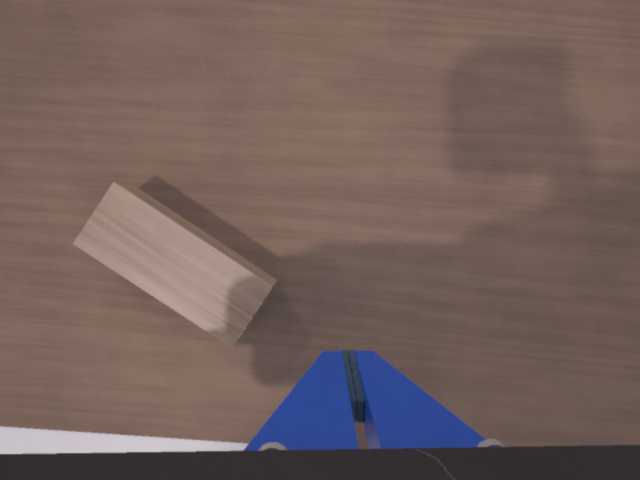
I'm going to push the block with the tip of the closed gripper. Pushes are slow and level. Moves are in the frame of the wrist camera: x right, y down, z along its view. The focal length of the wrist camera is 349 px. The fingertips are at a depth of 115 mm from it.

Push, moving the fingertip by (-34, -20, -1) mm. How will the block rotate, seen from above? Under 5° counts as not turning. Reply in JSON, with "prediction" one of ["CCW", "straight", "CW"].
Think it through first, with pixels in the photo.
The push goes from (347, 359) to (244, 299).
In the photo, it goes mostly left.
The center of mass is at (182, 263).
The push's line passes through the center of mass.
Pushing left, through the center of mass, slides it with almost no turn.
Answer: {"prediction": "straight"}
